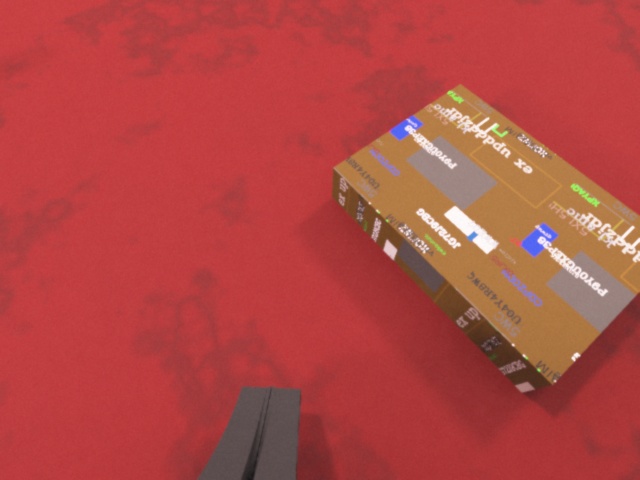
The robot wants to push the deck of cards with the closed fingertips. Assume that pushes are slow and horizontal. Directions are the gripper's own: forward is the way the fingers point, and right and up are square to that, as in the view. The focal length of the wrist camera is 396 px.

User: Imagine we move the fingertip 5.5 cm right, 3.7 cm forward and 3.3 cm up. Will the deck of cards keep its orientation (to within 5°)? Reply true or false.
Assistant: true

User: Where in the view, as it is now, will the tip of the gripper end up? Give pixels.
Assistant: (448, 247)
